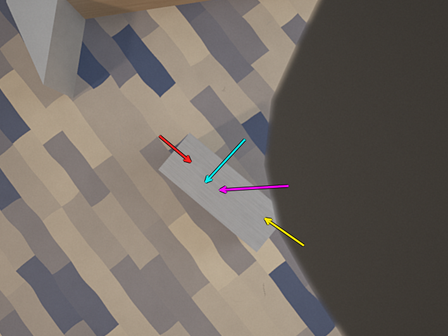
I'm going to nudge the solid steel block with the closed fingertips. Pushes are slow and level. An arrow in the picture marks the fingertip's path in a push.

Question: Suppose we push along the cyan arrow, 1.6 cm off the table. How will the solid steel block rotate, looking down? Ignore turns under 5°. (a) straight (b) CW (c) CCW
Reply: c
